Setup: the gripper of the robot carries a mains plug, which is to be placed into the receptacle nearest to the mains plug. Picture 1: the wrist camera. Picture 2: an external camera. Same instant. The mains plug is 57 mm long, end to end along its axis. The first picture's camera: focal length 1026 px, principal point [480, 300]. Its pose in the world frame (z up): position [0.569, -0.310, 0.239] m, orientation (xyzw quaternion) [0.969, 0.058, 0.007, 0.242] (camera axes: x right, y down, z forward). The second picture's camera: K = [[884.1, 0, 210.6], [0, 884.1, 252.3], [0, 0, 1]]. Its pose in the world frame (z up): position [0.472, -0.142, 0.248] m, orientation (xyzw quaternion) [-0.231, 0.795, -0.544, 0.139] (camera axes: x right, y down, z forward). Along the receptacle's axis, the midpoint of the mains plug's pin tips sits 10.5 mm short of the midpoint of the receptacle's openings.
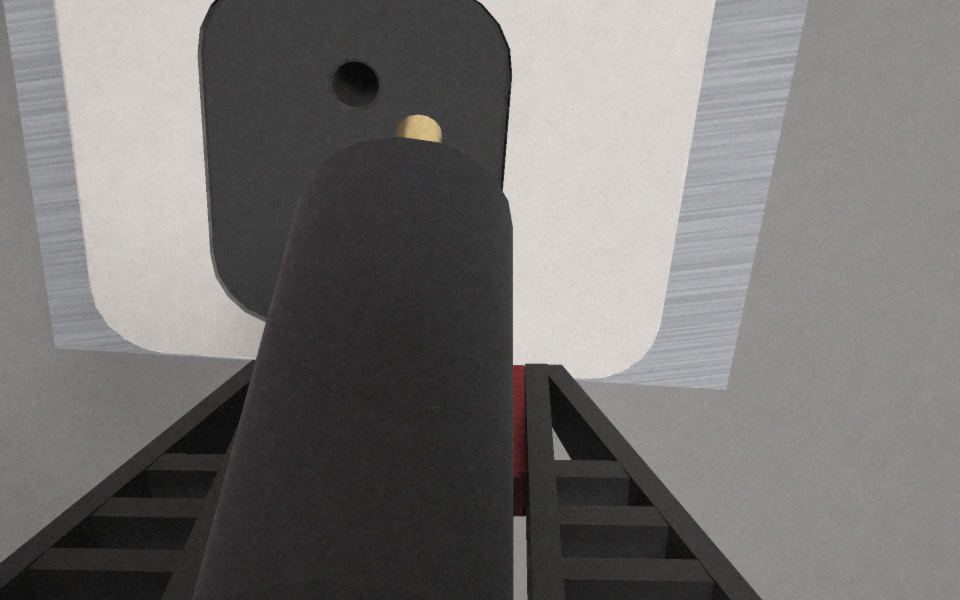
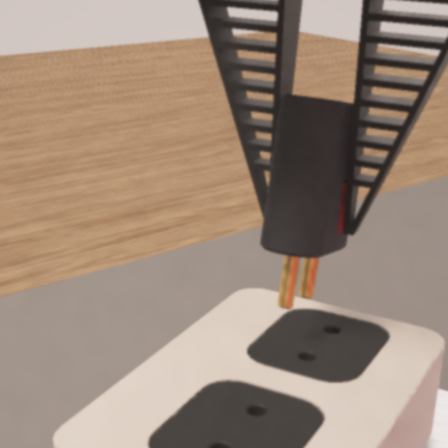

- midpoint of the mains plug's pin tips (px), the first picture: [423, 211]
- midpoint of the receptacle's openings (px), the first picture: [354, 169]
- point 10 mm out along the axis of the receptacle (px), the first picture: [342, 204]
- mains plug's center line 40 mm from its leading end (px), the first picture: [387, 540]
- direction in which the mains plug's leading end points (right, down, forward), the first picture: [0.02, -0.66, 0.75]
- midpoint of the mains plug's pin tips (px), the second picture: [295, 302]
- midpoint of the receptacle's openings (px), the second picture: [319, 342]
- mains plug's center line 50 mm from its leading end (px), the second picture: [323, 126]
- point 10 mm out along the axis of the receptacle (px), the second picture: [322, 310]
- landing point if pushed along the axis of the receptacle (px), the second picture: [293, 335]
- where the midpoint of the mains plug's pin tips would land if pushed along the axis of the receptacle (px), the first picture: [429, 174]

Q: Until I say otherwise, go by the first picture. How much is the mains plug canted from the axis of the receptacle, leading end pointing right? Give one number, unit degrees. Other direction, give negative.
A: -3

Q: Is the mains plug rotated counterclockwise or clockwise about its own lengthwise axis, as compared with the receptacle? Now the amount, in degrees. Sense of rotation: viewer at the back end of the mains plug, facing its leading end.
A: counterclockwise, 4°

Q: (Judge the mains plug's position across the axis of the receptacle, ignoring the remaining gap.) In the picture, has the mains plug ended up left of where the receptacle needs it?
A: No

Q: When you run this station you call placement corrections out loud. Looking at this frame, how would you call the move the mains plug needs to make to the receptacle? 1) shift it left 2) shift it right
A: 1

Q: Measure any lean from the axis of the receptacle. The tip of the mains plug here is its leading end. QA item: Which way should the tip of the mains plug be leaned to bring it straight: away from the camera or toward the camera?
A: The tip should be leaned 13° away from the camera.

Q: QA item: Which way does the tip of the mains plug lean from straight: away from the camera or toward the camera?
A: The tip leans 13° toward the camera.
